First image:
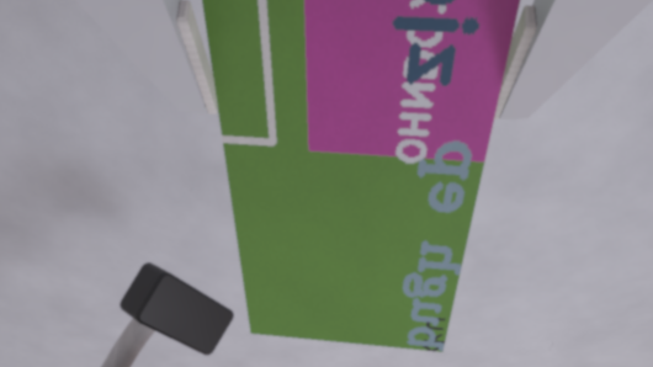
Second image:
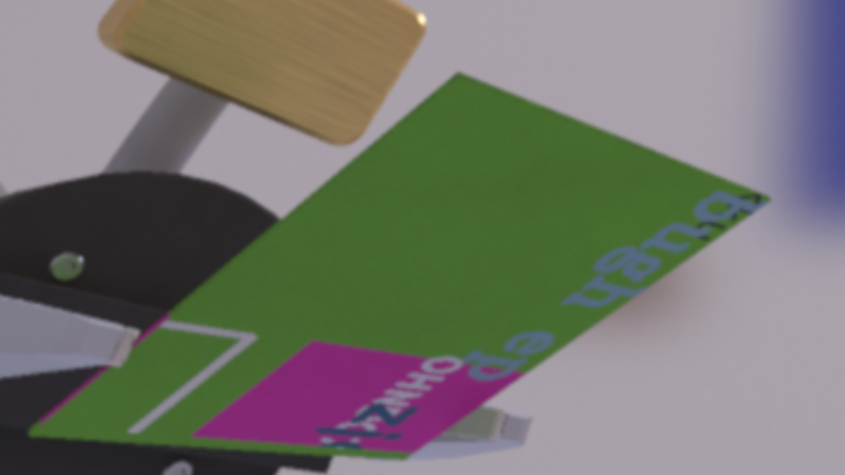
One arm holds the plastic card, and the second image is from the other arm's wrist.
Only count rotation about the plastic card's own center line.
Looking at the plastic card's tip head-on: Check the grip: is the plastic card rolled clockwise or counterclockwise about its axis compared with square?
counterclockwise
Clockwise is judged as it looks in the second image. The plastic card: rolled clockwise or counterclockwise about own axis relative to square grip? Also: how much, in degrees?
5° counterclockwise
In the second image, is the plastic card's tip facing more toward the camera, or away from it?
toward
